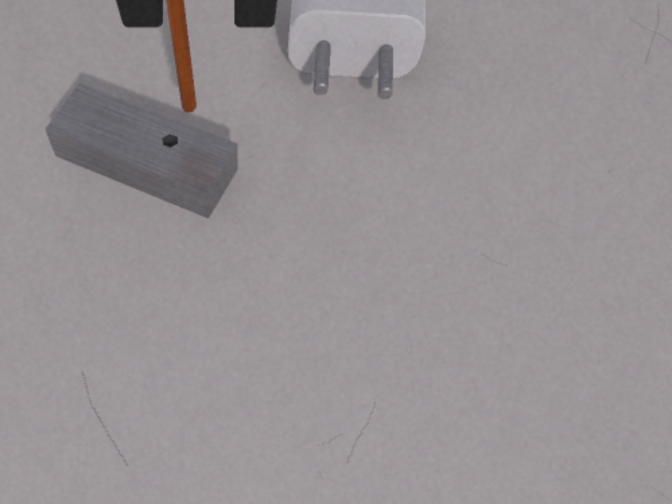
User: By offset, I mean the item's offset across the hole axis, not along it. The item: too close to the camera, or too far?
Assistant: Too far
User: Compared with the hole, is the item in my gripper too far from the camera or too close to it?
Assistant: It's too far from the camera.
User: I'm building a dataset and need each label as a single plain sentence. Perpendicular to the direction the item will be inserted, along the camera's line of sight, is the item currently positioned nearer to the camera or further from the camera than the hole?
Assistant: It is positioned further from the camera.
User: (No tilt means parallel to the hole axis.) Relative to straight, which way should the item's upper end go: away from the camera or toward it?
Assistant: Its upper end should go toward the camera.
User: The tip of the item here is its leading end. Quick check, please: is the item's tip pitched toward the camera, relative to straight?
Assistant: Yes
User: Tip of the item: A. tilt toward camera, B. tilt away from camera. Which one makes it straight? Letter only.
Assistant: B
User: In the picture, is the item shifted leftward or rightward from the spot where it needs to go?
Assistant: It's shifted rightward.
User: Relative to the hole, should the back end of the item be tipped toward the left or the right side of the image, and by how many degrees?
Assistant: Toward the right side, 2 degrees
